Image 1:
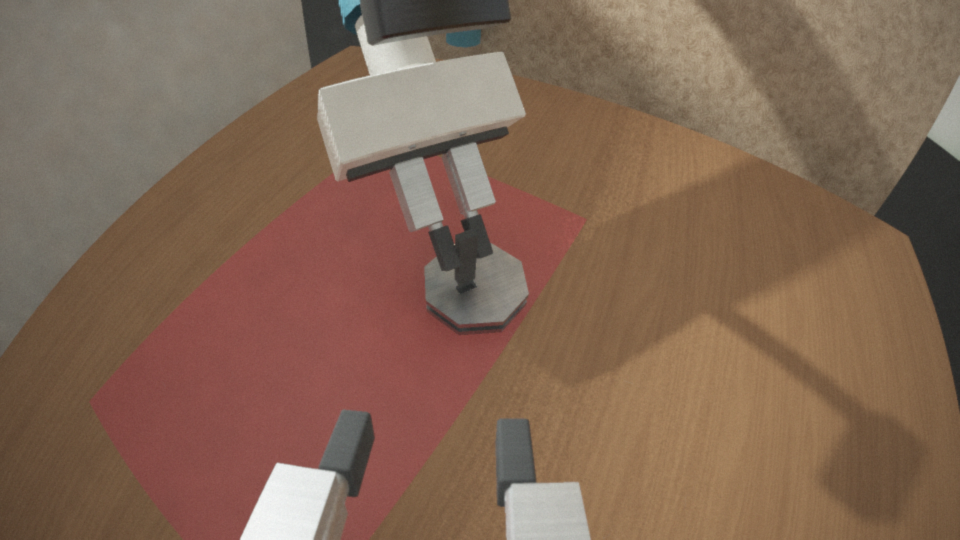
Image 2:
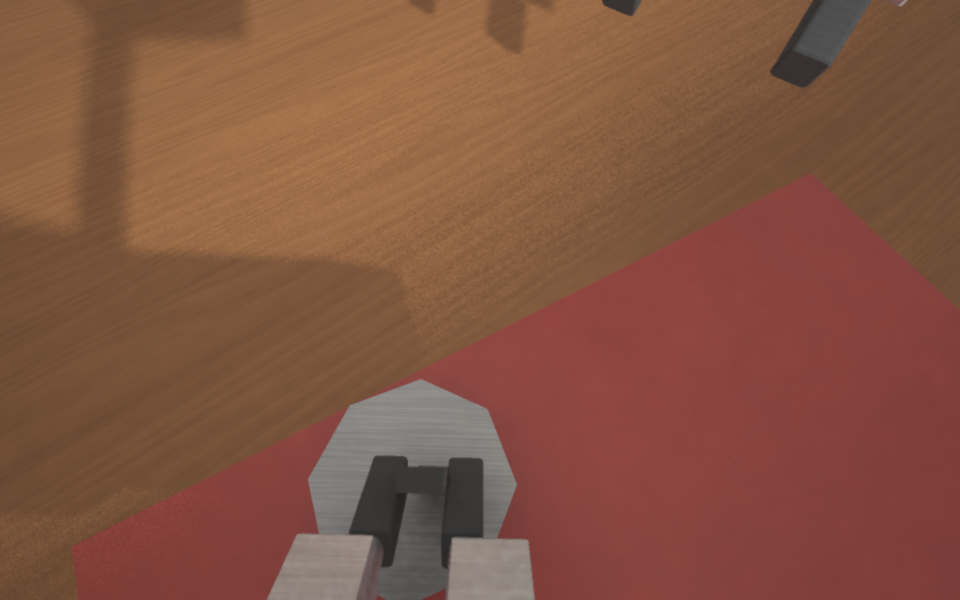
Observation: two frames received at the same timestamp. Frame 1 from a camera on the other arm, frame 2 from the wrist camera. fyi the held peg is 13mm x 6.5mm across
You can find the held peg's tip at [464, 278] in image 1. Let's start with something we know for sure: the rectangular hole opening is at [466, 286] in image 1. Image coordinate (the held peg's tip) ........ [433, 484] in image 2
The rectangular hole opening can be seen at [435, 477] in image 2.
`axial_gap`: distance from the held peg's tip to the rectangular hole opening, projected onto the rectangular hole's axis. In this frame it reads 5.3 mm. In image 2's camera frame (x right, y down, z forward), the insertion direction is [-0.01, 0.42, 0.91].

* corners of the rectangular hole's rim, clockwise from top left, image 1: [455, 286], [472, 279], [477, 286], [460, 293]
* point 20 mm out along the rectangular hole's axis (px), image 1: [467, 268]
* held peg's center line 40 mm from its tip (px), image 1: [466, 239]
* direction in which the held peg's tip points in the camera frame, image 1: [-0.06, 0.64, 0.77]
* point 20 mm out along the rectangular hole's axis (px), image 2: [431, 474]
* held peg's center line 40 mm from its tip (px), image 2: [421, 480]
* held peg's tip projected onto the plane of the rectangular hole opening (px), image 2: [434, 485]
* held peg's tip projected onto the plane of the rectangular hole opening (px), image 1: [464, 283]
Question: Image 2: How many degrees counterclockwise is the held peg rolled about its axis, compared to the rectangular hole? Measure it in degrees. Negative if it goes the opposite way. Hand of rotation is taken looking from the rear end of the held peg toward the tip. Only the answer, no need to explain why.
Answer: 0.0
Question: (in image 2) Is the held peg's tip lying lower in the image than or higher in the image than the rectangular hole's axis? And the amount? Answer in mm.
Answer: lower, 2.8 mm
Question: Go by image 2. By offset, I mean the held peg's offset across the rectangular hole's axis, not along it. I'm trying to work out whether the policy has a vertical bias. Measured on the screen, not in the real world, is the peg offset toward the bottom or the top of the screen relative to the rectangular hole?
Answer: Bottom
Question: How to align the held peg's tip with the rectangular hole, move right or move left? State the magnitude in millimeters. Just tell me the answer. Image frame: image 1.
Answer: right, 1.3 mm
